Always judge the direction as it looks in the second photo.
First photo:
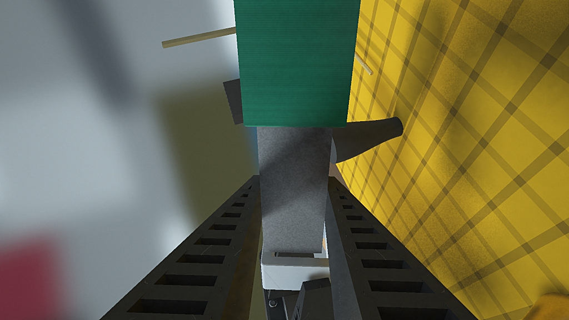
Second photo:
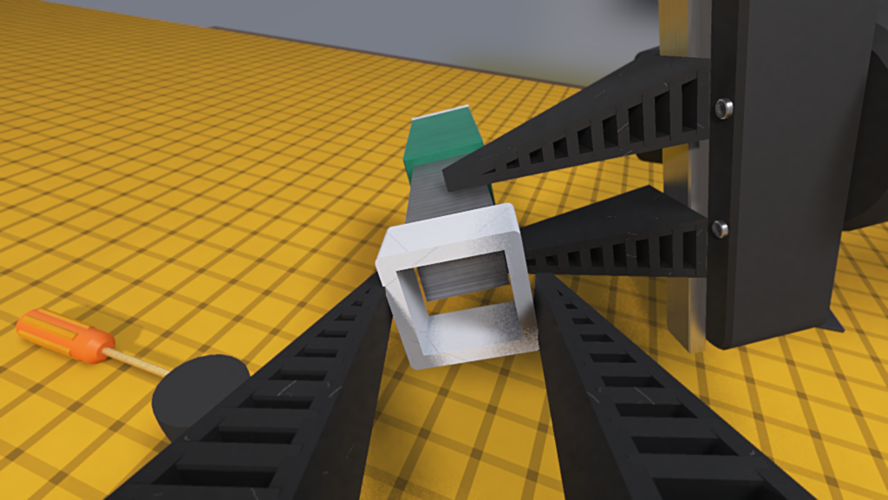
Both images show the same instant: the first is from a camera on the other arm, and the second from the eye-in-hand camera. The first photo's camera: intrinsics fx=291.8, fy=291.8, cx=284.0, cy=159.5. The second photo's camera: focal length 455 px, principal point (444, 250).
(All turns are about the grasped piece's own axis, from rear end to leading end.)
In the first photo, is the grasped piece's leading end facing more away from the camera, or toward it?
toward

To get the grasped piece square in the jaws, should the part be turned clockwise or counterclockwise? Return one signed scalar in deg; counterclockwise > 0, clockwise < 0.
-12.9

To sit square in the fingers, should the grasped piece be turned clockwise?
yes
